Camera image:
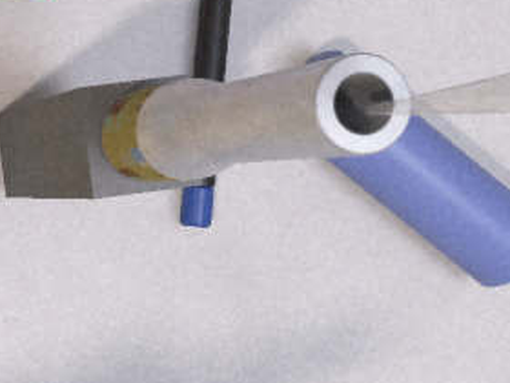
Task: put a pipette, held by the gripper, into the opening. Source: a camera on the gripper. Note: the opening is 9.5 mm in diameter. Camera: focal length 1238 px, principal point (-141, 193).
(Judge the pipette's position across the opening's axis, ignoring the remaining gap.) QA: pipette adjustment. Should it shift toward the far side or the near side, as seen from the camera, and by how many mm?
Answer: Near side, 0.8 mm
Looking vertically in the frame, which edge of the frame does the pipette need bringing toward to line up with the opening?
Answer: The top edge
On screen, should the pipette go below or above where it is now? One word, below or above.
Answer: above
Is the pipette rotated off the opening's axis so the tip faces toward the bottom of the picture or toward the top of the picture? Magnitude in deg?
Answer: 0°
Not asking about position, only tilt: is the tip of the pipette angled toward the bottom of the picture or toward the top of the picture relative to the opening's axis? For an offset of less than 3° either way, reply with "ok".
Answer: ok
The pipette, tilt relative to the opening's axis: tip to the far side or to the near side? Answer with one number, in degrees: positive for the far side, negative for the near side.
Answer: 0
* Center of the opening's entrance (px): (363, 103)
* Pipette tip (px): (370, 110)
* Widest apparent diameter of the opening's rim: 64 px
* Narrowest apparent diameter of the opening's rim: 61 px
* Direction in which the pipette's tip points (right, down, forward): [-0.08, 0.00, 1.00]
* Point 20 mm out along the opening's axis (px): (437, 92)
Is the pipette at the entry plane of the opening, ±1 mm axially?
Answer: Yes
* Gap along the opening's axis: 0.2 mm
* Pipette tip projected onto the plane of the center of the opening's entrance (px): (369, 110)
